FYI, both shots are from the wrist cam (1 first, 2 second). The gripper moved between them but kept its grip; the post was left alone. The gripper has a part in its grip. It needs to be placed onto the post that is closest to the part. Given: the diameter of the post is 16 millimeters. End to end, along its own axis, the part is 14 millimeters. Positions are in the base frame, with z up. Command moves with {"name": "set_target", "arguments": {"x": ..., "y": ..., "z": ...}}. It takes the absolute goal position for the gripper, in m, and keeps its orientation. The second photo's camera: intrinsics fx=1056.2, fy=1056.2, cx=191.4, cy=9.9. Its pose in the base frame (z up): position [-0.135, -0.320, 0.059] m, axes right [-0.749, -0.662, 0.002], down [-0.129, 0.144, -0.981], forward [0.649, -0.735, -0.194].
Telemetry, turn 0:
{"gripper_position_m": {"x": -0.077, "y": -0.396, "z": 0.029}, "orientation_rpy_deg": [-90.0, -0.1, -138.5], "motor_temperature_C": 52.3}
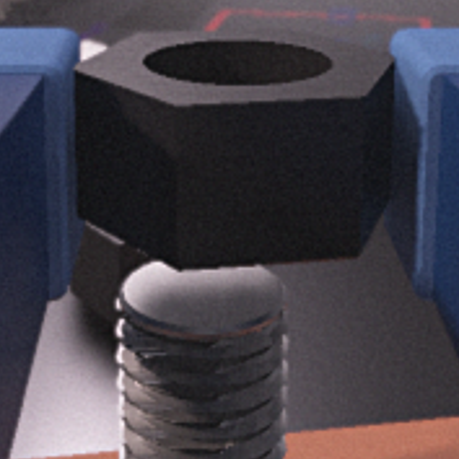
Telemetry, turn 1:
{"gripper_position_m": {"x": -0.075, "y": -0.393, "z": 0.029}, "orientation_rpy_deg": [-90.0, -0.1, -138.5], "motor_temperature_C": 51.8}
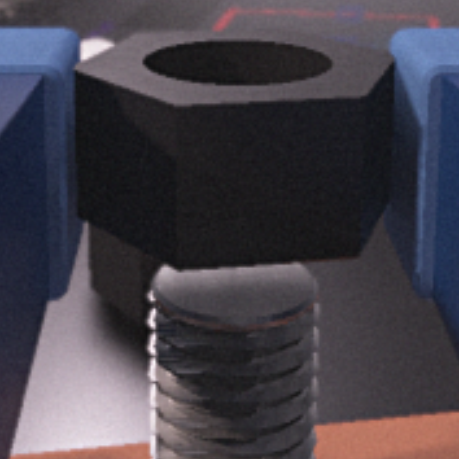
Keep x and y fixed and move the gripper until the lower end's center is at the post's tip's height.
{"name": "set_target", "arguments": {"x": -0.075, "y": -0.393, "z": 0.022}}
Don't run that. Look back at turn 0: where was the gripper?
{"x": -0.077, "y": -0.396, "z": 0.029}
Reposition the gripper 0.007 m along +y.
{"name": "set_target", "arguments": {"x": -0.075, "y": -0.386, "z": 0.029}}
